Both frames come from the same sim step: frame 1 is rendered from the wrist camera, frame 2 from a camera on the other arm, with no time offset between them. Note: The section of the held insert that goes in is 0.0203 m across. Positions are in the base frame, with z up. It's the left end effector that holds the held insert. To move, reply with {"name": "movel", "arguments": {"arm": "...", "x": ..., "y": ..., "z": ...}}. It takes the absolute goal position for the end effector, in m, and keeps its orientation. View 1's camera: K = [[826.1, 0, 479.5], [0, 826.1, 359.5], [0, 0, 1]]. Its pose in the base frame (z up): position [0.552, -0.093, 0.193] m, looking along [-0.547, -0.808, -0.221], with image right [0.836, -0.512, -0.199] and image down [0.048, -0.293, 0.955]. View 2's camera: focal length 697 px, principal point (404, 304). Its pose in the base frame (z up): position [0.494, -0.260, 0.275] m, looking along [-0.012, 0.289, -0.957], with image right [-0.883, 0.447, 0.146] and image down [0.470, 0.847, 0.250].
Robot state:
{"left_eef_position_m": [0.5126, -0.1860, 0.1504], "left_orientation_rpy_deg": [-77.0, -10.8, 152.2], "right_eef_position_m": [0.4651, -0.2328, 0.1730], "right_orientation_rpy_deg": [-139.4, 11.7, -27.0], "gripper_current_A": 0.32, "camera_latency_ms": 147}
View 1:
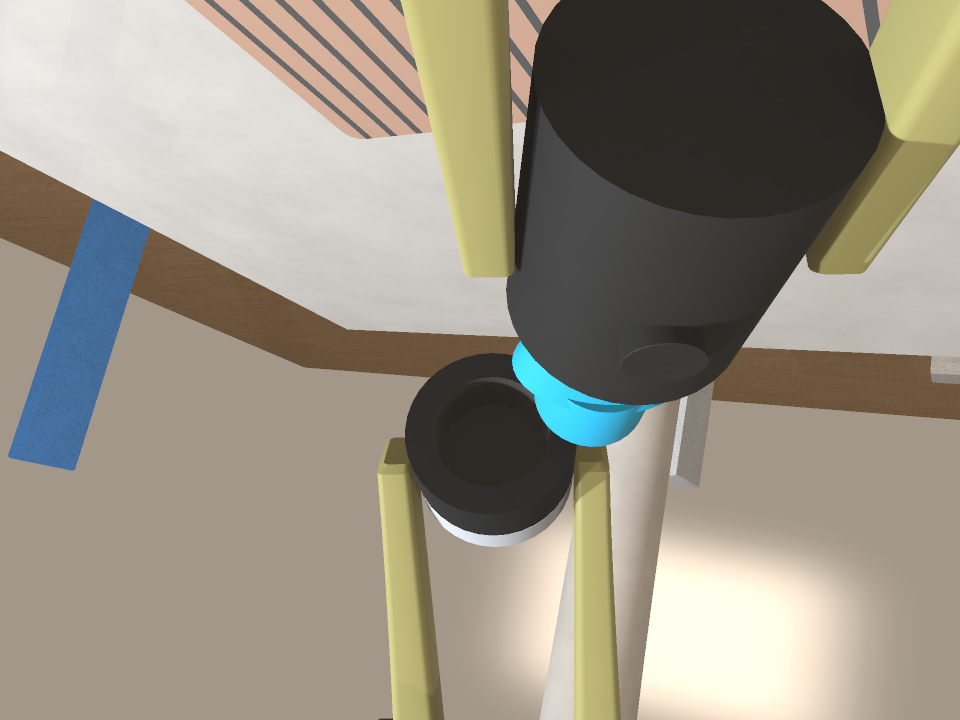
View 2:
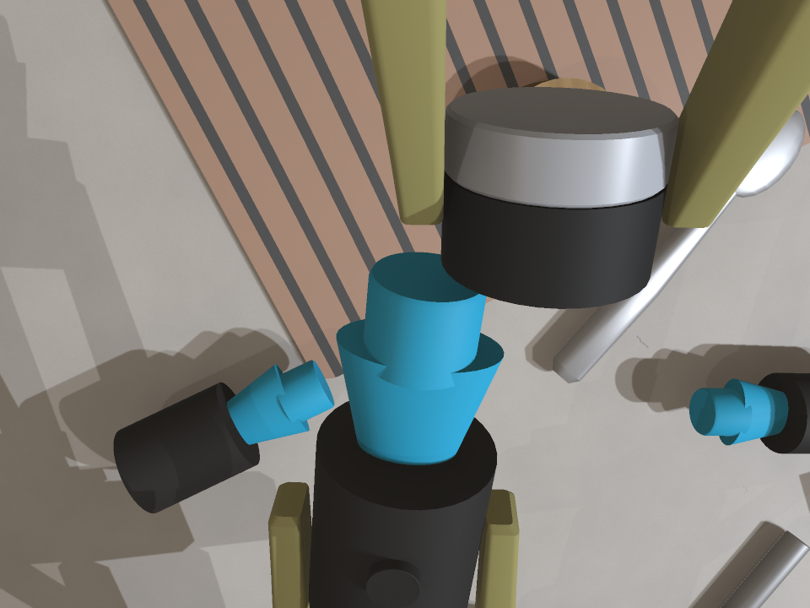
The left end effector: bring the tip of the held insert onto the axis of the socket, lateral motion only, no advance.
{"name": "movel", "arguments": {"arm": "left", "x": 0.4981, "y": -0.1772, "z": 0.1581}}
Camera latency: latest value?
147 ms
